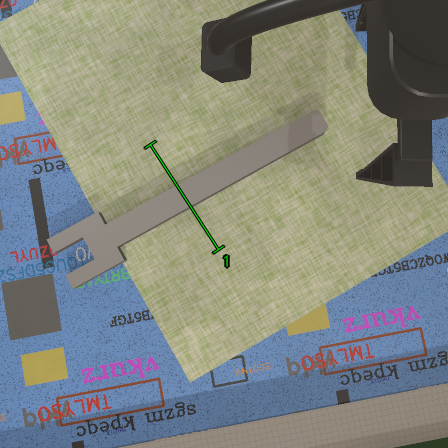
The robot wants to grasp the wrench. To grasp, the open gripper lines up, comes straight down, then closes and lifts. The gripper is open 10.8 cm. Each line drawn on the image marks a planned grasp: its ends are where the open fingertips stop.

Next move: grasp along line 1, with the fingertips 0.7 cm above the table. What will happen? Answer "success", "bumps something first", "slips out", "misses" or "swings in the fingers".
success
